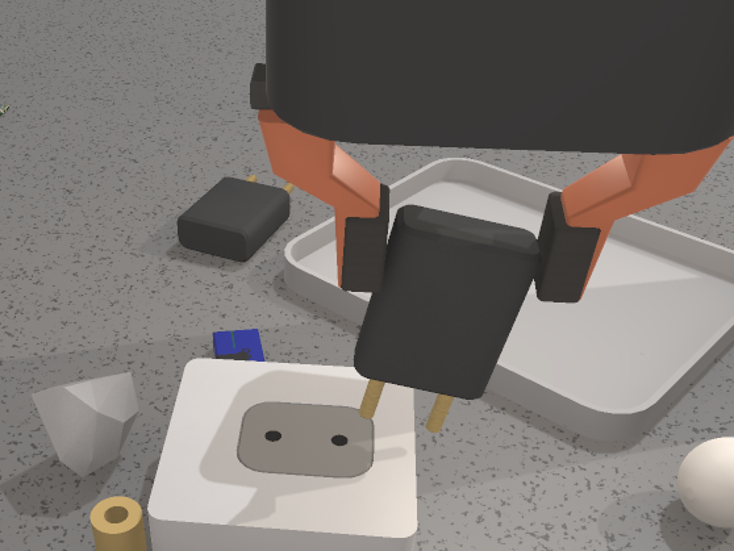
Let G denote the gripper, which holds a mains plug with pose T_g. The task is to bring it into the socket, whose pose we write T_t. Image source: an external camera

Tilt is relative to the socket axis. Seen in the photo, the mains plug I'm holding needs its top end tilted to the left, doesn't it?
Yes
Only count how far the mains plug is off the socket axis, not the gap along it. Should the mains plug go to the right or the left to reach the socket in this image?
The left
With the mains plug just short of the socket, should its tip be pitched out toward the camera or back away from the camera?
Back away from the camera
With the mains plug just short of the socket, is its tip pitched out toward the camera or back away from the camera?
Out toward the camera
